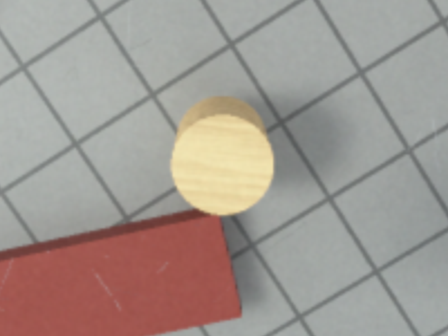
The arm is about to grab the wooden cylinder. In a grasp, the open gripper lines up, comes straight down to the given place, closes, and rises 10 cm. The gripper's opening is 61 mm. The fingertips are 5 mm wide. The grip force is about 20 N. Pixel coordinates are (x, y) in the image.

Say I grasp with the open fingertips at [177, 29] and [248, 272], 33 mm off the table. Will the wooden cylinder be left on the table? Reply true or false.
true
